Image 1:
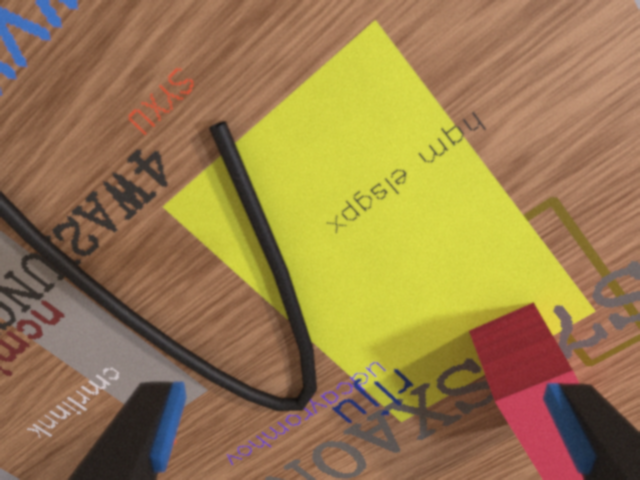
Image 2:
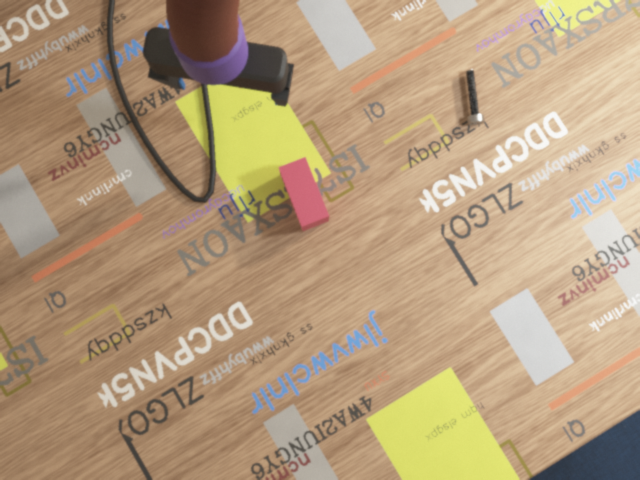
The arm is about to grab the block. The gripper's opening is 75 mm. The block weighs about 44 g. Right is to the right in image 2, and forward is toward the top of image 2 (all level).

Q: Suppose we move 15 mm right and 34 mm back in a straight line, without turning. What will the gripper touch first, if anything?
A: Nothing
